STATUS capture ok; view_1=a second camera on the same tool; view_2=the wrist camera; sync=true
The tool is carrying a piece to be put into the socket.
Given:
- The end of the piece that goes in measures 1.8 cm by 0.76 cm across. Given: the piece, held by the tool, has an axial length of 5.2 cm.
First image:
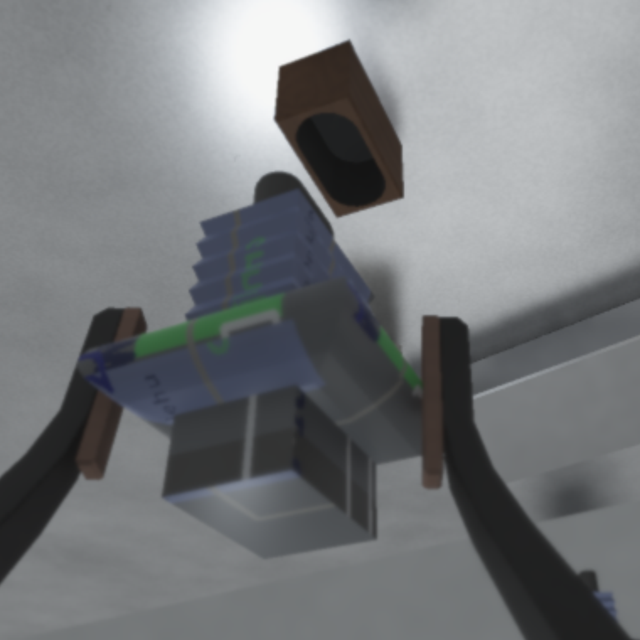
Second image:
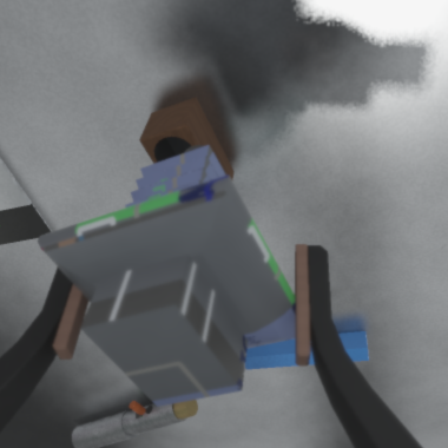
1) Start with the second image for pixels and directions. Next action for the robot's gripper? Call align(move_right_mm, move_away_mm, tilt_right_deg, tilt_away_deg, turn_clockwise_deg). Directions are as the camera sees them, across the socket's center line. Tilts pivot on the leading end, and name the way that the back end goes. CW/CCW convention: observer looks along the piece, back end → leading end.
align(-6.0, 5.8, 0, 0, 1)
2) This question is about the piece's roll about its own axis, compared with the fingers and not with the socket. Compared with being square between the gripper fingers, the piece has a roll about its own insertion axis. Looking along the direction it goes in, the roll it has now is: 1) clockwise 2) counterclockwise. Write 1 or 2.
2
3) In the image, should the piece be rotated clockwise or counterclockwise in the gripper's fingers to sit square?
clockwise
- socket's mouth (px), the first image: (342, 162)
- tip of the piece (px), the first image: (296, 209)
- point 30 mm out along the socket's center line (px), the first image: (339, 312)
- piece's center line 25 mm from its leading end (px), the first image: (288, 337)
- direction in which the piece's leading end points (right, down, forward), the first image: [-0.02, -0.83, 0.56]
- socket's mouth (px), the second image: (185, 172)
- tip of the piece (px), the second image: (210, 176)
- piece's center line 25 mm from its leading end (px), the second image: (193, 248)
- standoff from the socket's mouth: 7 mm
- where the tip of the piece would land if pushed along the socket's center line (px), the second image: (214, 160)
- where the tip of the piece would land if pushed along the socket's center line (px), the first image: (297, 180)
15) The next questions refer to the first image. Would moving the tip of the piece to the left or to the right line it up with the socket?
right
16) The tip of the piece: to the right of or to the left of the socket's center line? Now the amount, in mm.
7 mm left
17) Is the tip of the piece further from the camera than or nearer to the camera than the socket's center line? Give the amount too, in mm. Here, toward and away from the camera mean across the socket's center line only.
4 mm further
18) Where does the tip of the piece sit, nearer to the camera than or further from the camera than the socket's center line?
further
